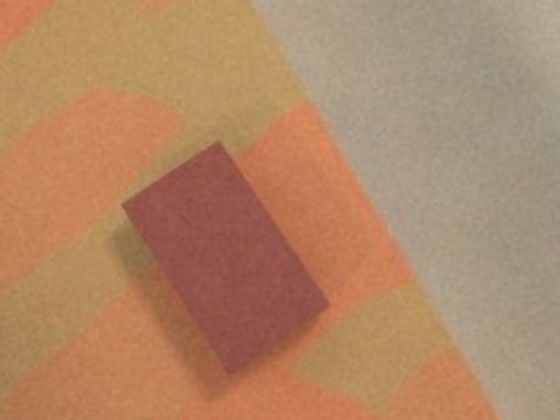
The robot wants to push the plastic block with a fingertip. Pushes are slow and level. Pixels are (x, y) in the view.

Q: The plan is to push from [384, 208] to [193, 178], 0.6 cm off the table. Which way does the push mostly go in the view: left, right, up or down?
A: left

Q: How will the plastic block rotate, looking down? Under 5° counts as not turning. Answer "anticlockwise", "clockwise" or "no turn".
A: anticlockwise
